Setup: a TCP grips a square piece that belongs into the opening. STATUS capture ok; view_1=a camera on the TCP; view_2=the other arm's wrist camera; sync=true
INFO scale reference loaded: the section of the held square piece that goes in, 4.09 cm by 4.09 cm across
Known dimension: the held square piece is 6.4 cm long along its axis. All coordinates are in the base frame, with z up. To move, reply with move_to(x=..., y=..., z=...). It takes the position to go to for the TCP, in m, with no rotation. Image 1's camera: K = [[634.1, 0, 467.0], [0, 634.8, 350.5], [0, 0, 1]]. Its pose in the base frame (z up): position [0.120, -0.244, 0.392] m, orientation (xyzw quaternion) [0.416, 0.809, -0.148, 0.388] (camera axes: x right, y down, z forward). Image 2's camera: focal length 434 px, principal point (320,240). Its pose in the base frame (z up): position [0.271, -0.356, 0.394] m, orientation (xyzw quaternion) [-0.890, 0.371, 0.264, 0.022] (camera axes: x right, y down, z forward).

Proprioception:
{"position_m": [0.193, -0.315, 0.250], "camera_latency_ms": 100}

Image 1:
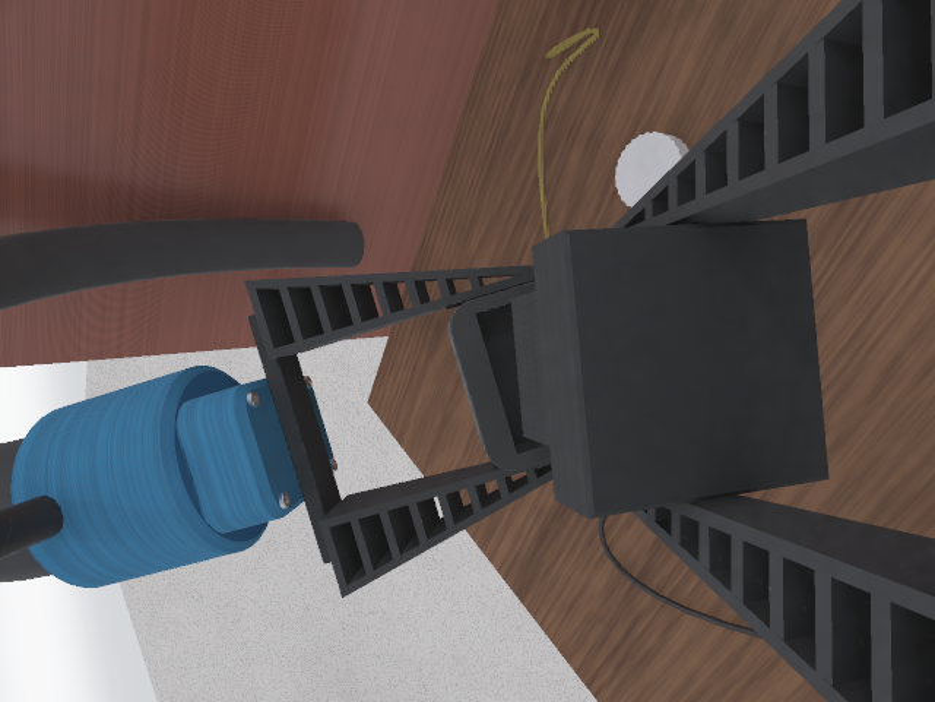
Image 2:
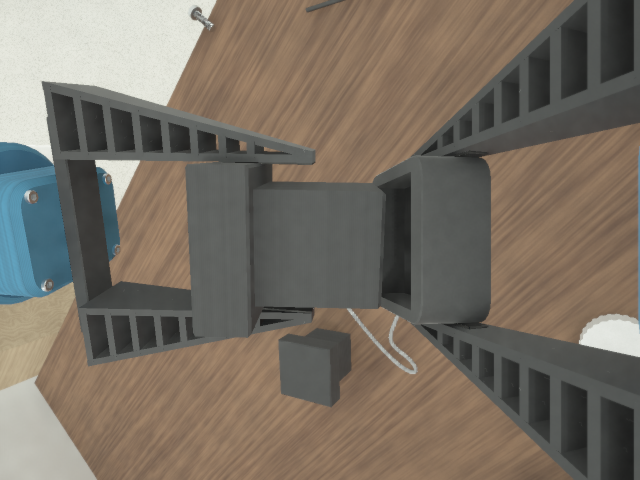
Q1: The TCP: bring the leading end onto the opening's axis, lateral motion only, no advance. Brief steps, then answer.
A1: Now at [0.193, -0.315, 0.250]
Move by [0.002, -0.001, 0.003]
x: 0.193 + 0.002 = 0.195
y: -0.315 - 0.001 = -0.316
z: 0.250 + 0.003 = 0.253
Answer: move_to(x=0.195, y=-0.316, z=0.253)
